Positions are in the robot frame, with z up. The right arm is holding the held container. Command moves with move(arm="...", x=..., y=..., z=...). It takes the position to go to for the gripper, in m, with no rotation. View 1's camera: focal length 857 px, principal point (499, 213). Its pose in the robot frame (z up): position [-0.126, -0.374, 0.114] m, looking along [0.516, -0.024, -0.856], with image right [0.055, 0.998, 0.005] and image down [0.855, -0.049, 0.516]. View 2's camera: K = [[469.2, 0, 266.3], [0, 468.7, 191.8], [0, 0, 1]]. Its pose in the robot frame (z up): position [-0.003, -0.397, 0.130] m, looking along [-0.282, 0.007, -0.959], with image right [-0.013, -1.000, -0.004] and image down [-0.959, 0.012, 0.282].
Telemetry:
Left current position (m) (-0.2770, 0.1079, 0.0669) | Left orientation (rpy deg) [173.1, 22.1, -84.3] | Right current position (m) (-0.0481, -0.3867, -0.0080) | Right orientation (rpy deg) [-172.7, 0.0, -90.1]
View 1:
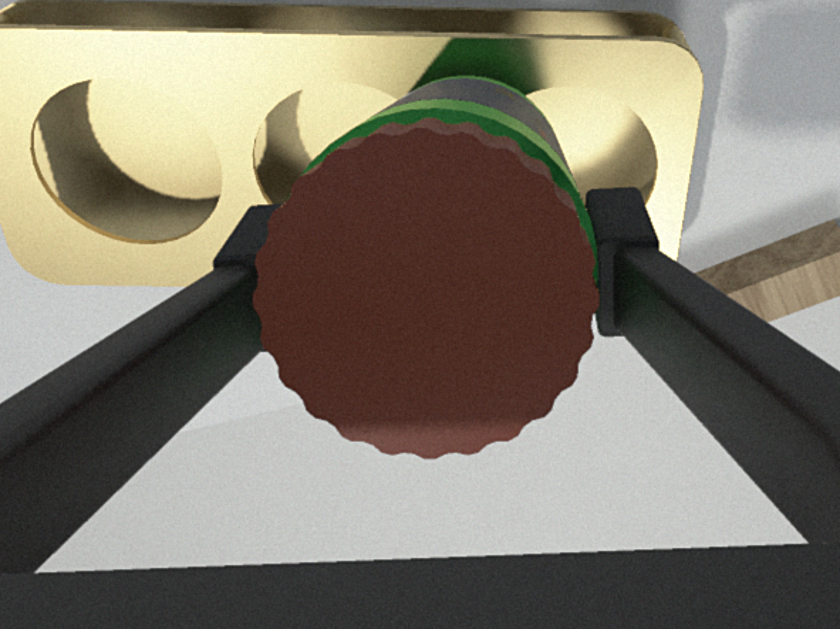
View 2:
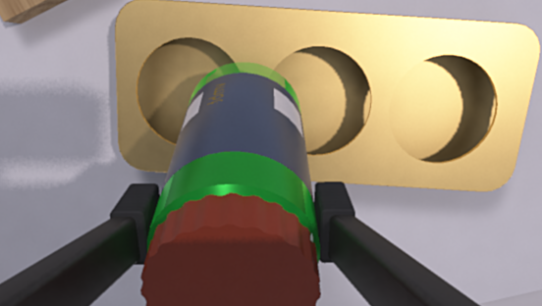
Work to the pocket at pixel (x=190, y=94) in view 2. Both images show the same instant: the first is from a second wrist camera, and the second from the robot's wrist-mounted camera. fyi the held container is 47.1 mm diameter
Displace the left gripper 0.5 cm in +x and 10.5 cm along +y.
move(arm="left", x=-0.2720, y=0.2129, z=0.0669)
